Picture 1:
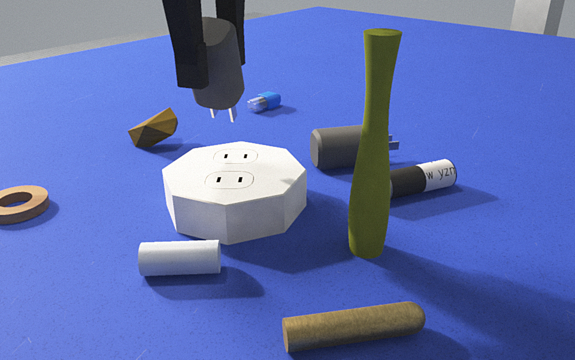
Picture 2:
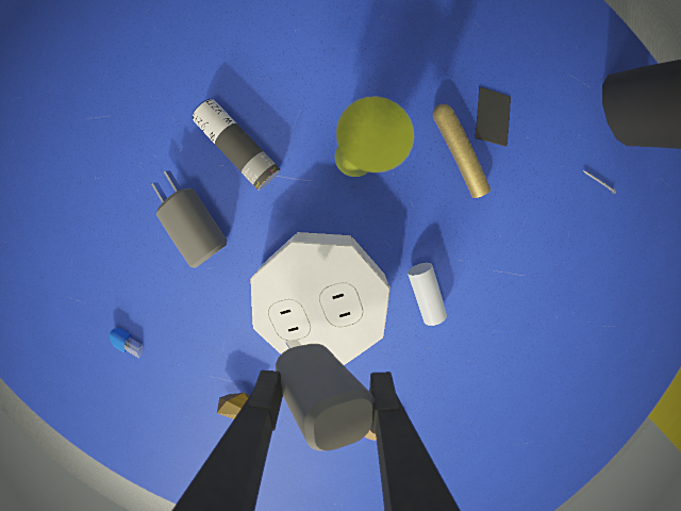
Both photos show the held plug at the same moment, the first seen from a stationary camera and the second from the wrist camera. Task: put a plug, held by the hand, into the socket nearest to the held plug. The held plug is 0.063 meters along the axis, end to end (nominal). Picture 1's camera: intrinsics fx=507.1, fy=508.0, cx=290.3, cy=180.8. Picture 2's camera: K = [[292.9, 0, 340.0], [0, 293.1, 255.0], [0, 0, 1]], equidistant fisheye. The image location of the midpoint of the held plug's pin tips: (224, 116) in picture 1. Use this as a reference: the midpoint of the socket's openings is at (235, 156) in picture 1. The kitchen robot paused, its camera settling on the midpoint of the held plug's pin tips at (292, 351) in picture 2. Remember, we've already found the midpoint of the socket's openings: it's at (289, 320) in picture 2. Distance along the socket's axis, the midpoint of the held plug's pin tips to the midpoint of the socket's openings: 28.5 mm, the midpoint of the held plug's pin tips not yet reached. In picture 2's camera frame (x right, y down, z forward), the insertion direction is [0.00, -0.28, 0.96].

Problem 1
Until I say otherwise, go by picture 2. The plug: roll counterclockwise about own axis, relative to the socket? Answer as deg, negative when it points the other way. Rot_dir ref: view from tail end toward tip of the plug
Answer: -19
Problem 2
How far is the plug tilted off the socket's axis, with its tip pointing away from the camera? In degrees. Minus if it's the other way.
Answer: 14
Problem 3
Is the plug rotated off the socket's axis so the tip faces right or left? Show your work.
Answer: Tip at (292, 351)
50 mm back along its center line: (329, 406)
If it were straight, that would be at (275, 421)
The difference has a component of 48.1 px right
At about 2.59 px/mm, that's 48.1 / 2.59 = 18.6 mm
Its tail end leans asin(18.6 / 50) = 22° that way, so its tip points left
So: left
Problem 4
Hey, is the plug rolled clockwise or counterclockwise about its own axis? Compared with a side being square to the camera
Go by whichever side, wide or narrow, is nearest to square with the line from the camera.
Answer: clockwise
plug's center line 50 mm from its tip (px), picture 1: (211, 51)
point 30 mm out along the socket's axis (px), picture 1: (233, 111)
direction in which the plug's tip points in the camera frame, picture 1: [0.04, 0.60, 0.80]
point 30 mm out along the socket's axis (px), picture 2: (280, 348)
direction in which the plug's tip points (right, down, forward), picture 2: [-0.42, -0.15, 0.89]
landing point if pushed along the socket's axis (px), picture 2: (299, 325)
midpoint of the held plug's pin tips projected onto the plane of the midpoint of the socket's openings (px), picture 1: (227, 159)
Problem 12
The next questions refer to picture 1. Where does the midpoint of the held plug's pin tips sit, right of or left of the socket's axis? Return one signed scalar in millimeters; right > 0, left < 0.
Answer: -5.3
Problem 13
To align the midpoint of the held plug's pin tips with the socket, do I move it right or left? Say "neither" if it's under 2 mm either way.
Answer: right
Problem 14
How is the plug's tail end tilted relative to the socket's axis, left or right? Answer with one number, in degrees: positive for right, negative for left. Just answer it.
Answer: -6
